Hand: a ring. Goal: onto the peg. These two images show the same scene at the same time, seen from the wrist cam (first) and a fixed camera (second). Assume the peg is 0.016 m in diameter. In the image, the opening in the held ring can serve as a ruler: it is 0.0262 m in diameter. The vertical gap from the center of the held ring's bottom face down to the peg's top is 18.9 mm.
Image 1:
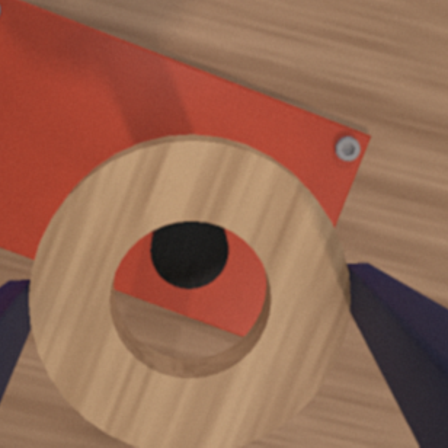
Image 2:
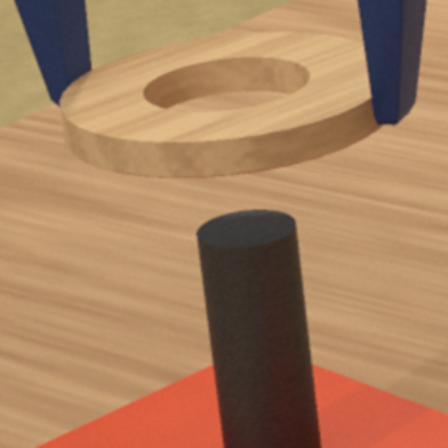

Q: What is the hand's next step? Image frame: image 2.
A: It's lined up and straight, so slide it straight on.
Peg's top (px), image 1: (189, 250)
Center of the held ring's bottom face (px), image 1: (190, 284)
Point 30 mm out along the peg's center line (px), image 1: (192, 322)
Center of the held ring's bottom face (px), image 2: (230, 118)
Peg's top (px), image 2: (246, 228)
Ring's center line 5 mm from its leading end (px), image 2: (227, 88)
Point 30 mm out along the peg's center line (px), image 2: (224, 49)
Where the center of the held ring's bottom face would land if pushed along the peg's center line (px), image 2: (244, 230)
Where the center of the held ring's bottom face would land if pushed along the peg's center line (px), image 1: (188, 245)

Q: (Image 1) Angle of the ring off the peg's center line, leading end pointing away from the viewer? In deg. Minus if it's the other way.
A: -0.4
